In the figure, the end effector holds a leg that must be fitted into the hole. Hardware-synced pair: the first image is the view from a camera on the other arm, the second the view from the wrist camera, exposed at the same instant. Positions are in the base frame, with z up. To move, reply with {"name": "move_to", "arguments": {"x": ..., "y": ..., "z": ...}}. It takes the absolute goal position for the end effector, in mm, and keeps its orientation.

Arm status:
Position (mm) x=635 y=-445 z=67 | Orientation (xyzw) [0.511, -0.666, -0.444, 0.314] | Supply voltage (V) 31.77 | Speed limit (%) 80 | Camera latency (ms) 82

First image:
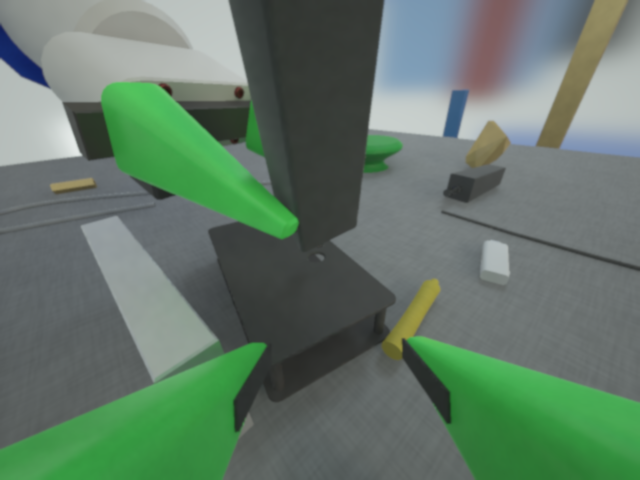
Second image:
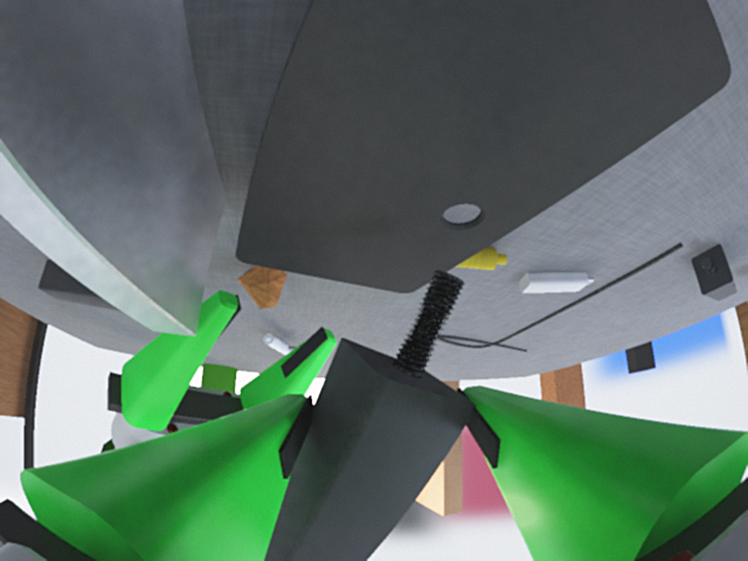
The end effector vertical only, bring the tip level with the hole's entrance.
{"name": "move_to", "arguments": {"x": 635, "y": -445, "z": 54}}
